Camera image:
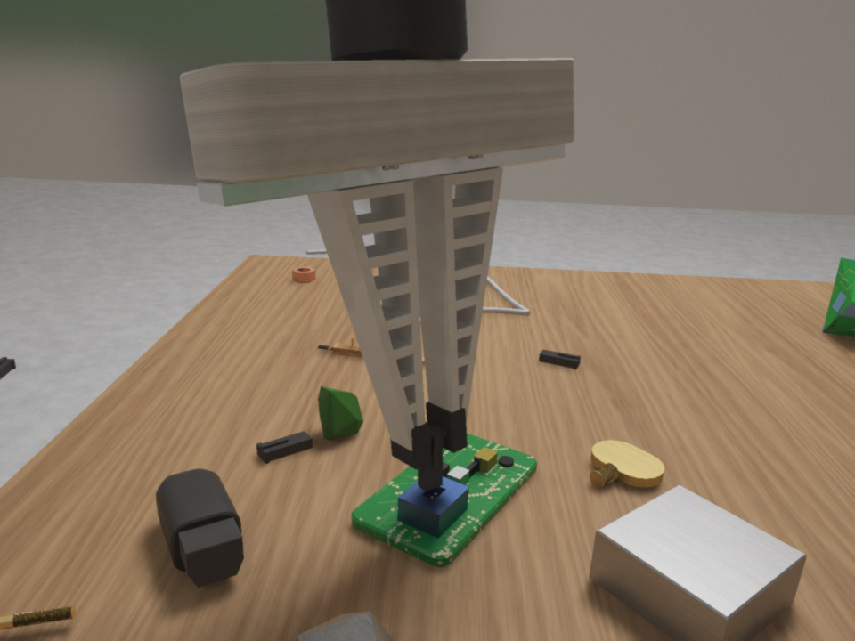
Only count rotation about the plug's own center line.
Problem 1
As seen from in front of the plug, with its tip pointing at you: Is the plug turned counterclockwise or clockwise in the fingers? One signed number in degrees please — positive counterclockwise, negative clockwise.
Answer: 4.5
